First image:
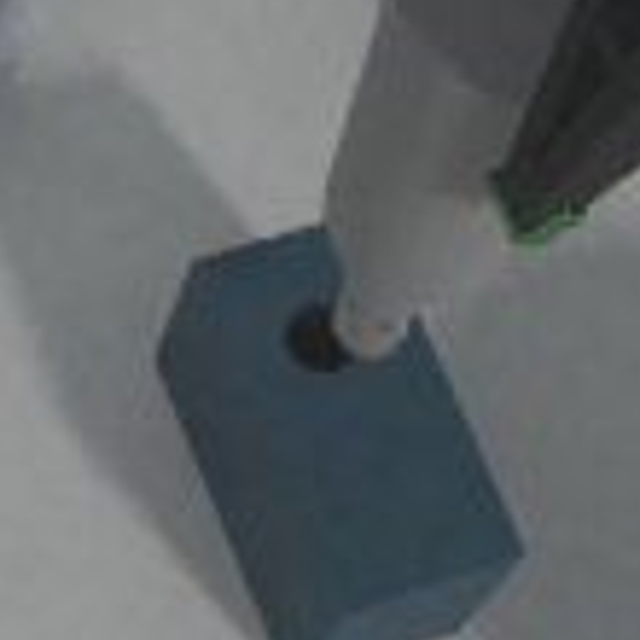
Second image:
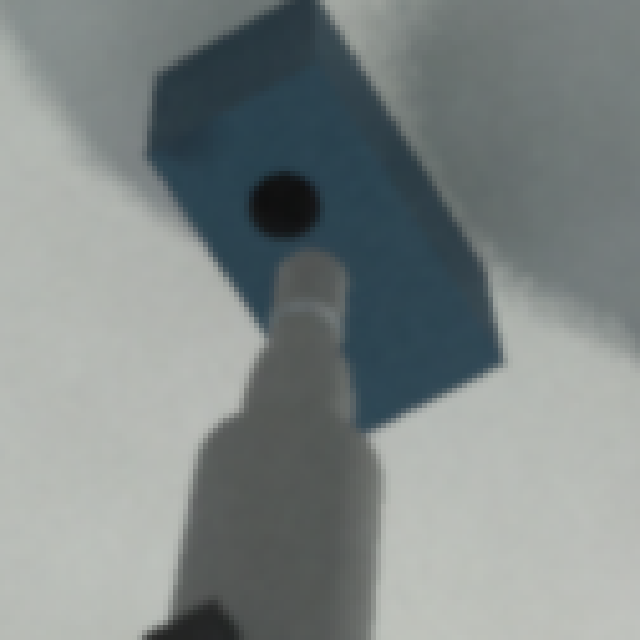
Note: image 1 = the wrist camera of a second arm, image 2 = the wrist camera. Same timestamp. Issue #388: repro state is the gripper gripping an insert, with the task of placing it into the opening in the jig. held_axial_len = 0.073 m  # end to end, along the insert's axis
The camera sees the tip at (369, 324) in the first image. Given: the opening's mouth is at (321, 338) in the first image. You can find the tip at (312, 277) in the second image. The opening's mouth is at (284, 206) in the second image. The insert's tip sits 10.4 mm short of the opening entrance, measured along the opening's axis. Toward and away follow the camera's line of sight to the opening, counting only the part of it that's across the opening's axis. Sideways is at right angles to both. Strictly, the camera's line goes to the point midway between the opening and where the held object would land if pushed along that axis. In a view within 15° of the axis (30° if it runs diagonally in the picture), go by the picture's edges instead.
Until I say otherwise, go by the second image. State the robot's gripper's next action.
Swing the insert's tail end 5.1 deg to the right and 8.2 deg toward the viewer, pivoting on its tip. Shift the insert 0.25 cm to the left and 0.30 cm toward the viewer. Then guide it straight in.
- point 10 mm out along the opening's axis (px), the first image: (344, 292)
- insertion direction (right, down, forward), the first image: [-0.01, 0.39, 0.92]
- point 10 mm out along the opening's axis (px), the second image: (285, 248)
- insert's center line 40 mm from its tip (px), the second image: (279, 552)
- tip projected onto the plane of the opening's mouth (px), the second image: (310, 233)
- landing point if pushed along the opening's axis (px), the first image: (343, 370)

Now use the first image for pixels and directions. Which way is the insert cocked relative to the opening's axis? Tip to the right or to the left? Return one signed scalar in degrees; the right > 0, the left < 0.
1.8
